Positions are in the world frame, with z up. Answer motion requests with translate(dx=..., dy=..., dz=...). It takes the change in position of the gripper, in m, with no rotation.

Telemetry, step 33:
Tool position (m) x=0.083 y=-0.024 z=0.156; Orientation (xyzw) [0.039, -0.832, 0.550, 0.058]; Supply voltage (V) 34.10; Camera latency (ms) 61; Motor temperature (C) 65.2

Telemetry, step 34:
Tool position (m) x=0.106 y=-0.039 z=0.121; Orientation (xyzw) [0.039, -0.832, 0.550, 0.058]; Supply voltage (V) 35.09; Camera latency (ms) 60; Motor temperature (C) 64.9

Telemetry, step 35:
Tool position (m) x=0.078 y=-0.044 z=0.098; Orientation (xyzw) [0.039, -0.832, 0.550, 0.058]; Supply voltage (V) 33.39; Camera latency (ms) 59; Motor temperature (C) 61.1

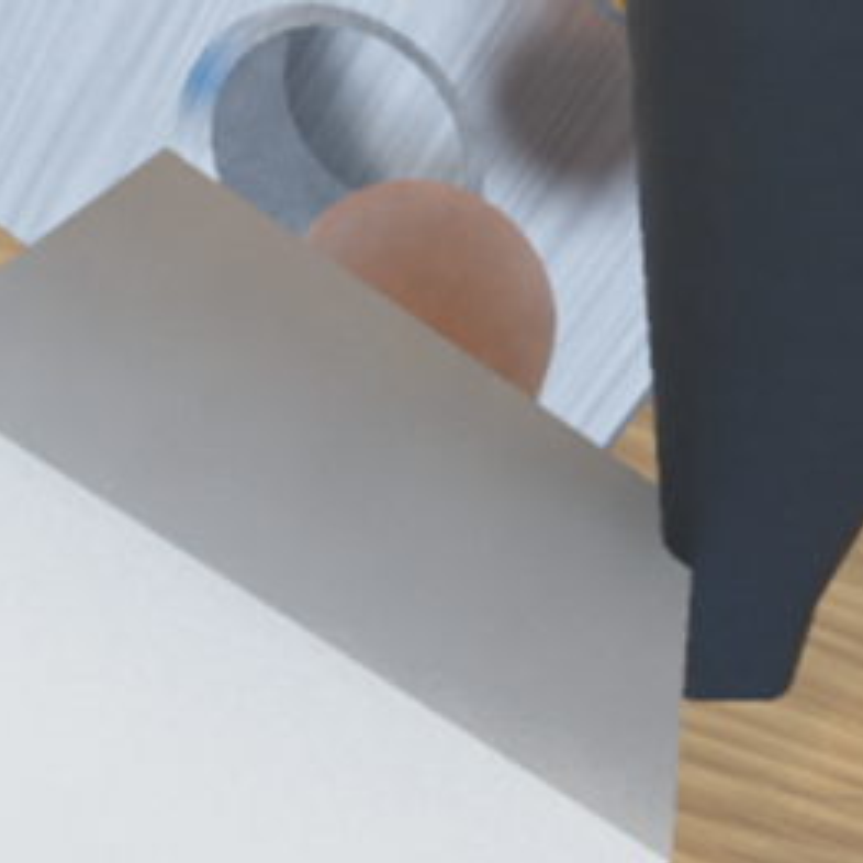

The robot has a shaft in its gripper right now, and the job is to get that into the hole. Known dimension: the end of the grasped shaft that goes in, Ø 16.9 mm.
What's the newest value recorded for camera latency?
59 ms
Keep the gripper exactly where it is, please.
translate(dx=0.000, dy=0.000, dz=0.000)
